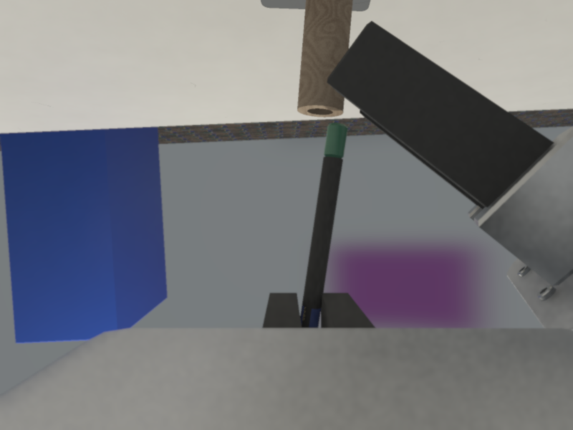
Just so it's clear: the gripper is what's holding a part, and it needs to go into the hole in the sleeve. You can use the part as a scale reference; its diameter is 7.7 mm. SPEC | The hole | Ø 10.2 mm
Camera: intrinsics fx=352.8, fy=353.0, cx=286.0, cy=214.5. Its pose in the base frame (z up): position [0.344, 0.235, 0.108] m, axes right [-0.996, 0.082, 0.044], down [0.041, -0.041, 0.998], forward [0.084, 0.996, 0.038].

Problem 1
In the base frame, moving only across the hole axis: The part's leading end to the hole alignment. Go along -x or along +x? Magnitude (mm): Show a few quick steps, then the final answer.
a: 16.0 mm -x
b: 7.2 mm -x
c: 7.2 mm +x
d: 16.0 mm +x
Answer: Move right ≈ -7.4 mm, along [-0.99, -0.02, 0.12]
Move farther from the camera ≈ 3.9 mm, along [-0.02, 1.00, 0.00]
x: -7.4 × -0.99 + 3.9 × -0.02 = 7.2 mm
=> c
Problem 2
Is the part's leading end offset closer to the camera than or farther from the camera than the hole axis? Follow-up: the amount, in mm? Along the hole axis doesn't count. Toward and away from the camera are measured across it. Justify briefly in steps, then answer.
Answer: Leading end at (338, 124), hole at (320, 111)
Gap along the axis ≈ 5.5 mm
Pushed straight in, it lands at (339, 110)
Its miss has a component of 2.6 px closer to the camera
Scale that way ≈ 0.65 px/mm
Offset = 2.6 / 0.65 = 4.0 mm
=> closer, 4.0 mm
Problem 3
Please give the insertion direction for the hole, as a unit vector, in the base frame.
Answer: [-0.12, 0.00, -0.99]
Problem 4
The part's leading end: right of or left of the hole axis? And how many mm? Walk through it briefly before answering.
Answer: Leading end at (338, 124), hole at (320, 111)
Gap along the axis ≈ 5.5 mm
Pushed straight in, it lands at (339, 110)
Its miss has a component of 19.2 px right
Scale that way ≈ 2.58 px/mm
Offset = 19.2 / 2.58 = 7.4 mm
=> right, 7.4 mm
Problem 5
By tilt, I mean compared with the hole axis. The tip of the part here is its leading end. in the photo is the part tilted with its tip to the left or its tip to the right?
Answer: right
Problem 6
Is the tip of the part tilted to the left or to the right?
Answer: The tip is tilted to the right.
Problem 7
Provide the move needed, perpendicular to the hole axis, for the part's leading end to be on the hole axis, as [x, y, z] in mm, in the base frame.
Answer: [7.3, 4.1, -0.9]
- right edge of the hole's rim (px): (333, 112)
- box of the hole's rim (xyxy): [307, 108, 332, 114]
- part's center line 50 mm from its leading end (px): (319, 253)
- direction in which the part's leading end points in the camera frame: [0.14, -0.99, -0.05]
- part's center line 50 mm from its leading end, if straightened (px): (327, 254)
